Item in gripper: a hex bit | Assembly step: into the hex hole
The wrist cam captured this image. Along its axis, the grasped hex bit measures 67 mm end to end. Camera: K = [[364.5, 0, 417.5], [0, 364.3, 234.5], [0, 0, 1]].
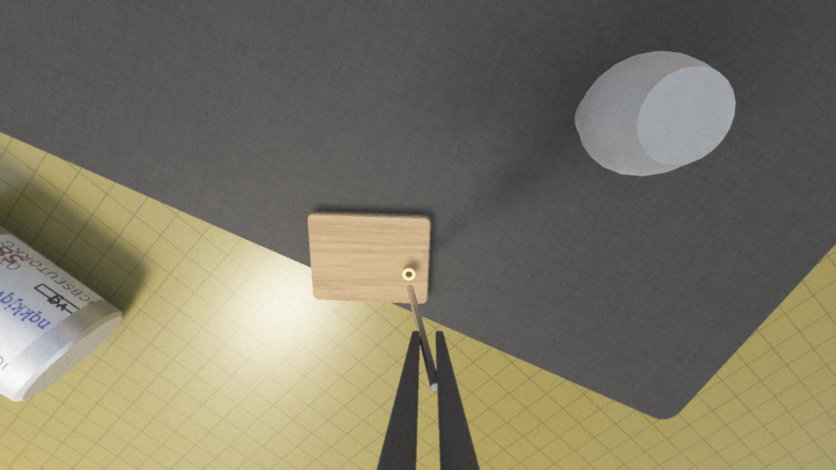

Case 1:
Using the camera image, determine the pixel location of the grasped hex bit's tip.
[409, 287]
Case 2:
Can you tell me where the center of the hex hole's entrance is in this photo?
[408, 274]
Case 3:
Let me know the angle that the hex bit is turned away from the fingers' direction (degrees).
10°
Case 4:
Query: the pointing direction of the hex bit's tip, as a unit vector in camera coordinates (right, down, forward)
[-0.14, -0.33, 0.93]
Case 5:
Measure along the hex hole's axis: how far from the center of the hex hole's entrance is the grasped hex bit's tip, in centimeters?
1.15 cm
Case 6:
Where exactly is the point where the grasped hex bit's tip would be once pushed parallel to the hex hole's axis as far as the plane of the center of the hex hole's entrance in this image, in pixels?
[410, 277]
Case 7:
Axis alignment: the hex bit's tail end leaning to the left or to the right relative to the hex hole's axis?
right
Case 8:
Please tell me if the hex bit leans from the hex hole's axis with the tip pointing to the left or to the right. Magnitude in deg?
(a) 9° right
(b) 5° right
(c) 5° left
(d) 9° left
d
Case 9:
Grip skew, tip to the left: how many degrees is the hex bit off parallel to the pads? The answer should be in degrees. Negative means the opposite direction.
9
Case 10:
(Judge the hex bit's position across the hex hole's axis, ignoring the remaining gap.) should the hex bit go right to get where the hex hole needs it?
no
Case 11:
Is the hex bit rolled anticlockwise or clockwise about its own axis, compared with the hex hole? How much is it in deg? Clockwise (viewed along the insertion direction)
Hard to tell from this view: probably between 31° clockwise and 10° anticlockwise. I'd look again from closer, or from another side.
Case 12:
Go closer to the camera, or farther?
Closer.
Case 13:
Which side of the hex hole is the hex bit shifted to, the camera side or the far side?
The far side, 1.5 mm.
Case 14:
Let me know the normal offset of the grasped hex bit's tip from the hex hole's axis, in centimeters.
0.19 cm
